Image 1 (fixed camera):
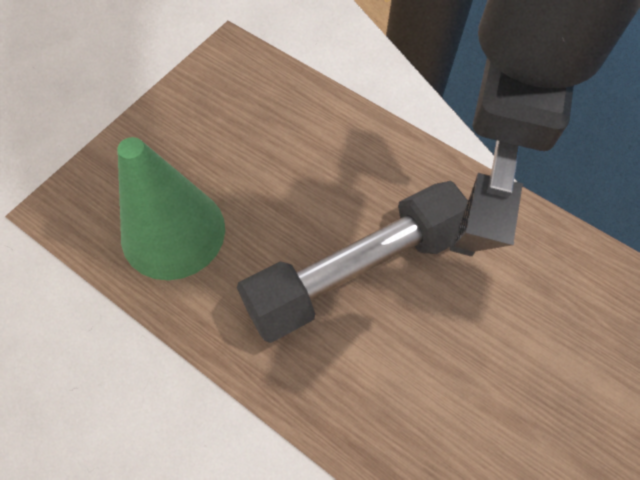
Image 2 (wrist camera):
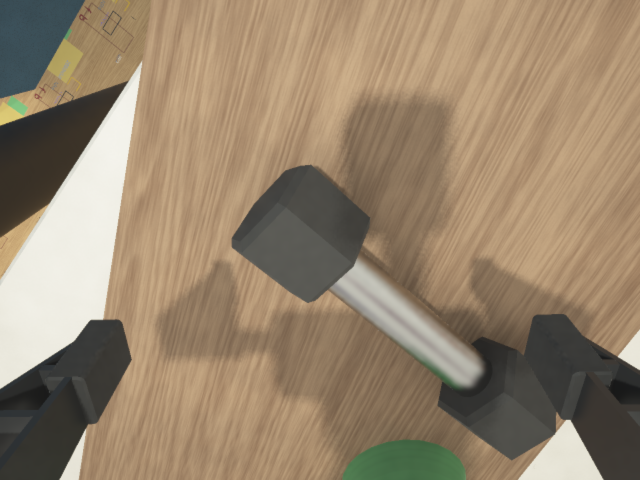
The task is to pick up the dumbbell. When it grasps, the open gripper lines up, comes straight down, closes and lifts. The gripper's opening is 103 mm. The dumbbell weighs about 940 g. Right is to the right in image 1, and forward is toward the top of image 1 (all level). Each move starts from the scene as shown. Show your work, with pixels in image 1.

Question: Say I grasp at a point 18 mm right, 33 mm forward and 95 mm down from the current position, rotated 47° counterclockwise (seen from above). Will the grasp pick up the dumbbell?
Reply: Open fingertips: (425, 156) and (503, 251)
Their height above the table: 14 mm
Way in: clear.
Between the pads: nothing. They close 6 mm to the side of it.
Answer: No

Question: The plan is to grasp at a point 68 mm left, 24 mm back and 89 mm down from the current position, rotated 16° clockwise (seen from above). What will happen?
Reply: Open fingertips: (323, 318) and (392, 212)
Their height above the table: 21 mm
Way in: a finger hits the dumbbell at (407, 200).
Answer: A finger hits the dumbbell on the way in.
